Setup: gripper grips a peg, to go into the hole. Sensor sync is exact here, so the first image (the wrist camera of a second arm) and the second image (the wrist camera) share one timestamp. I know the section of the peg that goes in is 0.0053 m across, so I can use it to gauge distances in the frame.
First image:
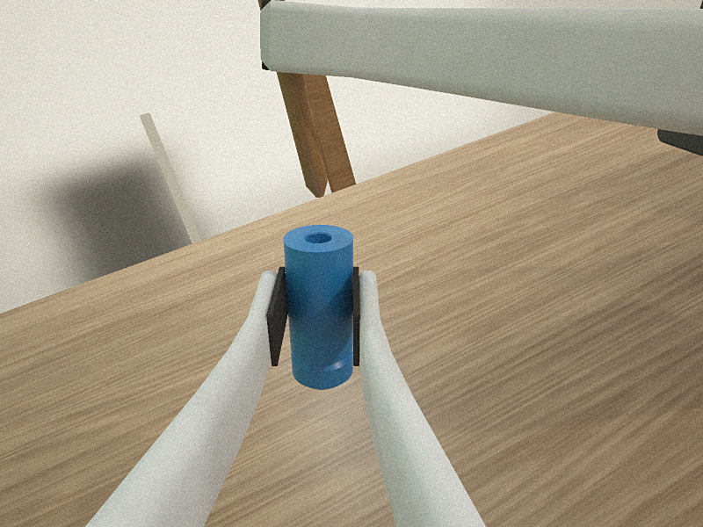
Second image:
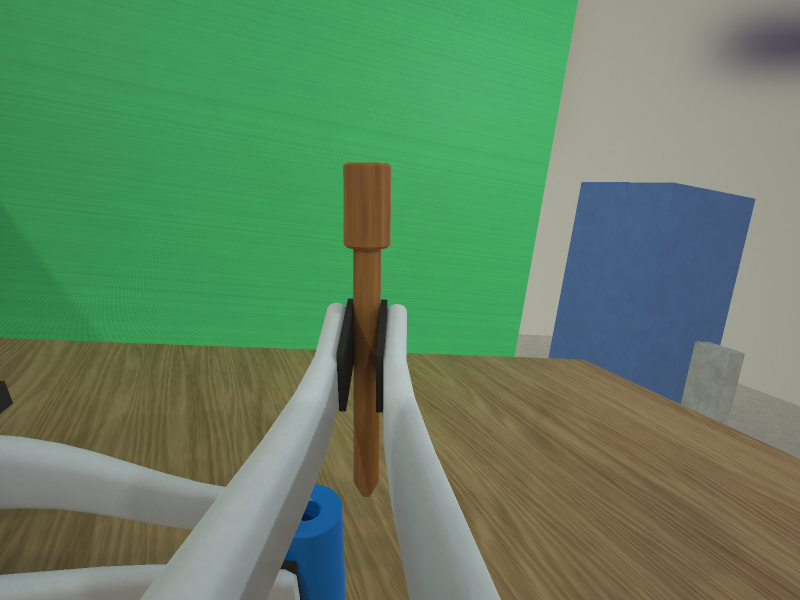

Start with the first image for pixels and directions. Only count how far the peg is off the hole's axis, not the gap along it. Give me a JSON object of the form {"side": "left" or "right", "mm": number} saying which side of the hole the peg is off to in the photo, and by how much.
{"side": "right", "mm": 0.6}
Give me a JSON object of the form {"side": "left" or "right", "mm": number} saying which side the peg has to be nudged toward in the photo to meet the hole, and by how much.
{"side": "left", "mm": 0.6}
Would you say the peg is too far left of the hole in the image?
No
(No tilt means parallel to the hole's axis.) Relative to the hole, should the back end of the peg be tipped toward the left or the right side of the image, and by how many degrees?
Toward the right side, 12 degrees
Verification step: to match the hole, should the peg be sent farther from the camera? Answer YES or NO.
NO
